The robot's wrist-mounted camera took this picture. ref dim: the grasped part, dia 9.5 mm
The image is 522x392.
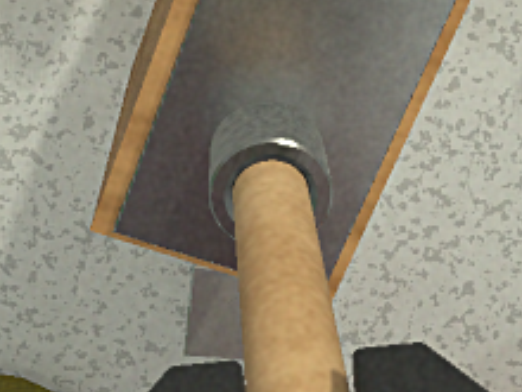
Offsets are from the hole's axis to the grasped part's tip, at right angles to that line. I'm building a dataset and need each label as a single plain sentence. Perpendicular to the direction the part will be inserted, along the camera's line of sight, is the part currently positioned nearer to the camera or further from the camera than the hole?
It is positioned nearer to the camera.

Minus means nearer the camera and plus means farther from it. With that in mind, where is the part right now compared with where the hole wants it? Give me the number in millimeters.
-2.8 mm

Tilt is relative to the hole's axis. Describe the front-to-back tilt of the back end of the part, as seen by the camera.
Leaning away from the camera

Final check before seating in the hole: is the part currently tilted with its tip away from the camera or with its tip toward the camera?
It is tilted with its tip 3.0° toward the camera.
